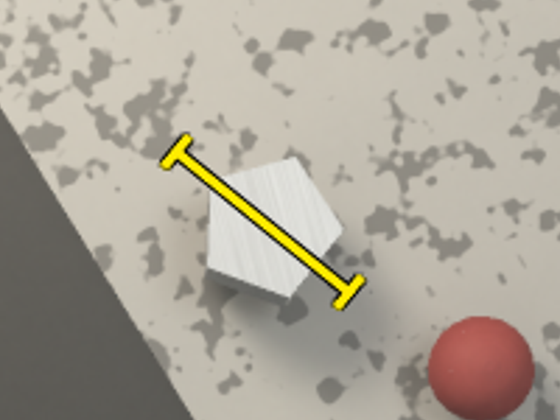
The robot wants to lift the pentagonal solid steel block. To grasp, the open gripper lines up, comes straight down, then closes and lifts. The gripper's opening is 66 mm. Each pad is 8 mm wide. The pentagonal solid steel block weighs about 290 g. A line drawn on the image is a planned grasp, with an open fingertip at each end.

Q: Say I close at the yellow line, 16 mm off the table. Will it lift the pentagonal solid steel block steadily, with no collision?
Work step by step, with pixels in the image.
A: Open fingertips: [176, 151] and [348, 292]
Way in: clear.
The fingers overlap it by 17 mm from their tips.
Width at the pads: 38 mm
Once gripped, the pads press on it head-on.
Weight: about 290 g
Center of mass: [266, 232], 2 mm horizontally from the middle of where it's gripped
The pads can hold that.
Answer: Yes.
